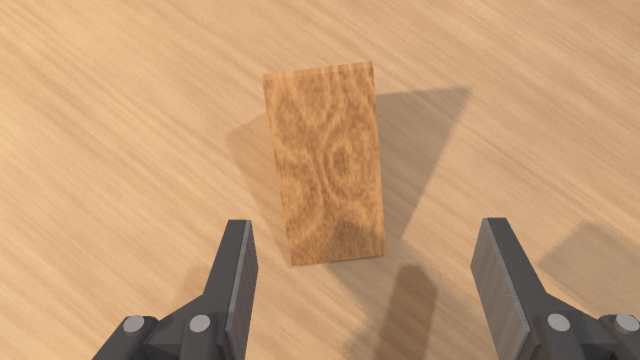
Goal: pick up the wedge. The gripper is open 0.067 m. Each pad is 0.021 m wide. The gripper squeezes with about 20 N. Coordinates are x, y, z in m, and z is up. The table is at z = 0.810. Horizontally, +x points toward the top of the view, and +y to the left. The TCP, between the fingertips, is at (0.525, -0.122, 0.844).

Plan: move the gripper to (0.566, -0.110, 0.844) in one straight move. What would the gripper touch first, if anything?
Nothing

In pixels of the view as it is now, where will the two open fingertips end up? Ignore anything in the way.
(220, 115) and (432, 113)

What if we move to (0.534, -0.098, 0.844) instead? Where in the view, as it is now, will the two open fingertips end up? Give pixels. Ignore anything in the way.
(179, 214) and (396, 212)

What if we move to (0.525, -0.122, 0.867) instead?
(240, 246) and (504, 244)
